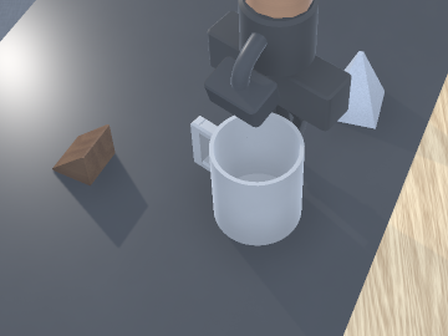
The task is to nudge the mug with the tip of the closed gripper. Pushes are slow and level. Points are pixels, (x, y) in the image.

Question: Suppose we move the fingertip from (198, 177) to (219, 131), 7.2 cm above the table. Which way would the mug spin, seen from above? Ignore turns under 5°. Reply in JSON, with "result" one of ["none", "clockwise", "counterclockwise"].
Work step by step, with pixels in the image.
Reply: In the image, it goes mostly up.
The center of mass is at (251, 179). Projected to the push's height, it's at (250, 153).
The push's line passes left of the center of mass.
Pushing up, left of the center of mass, turns it clockwise.
Answer: {"result": "clockwise"}
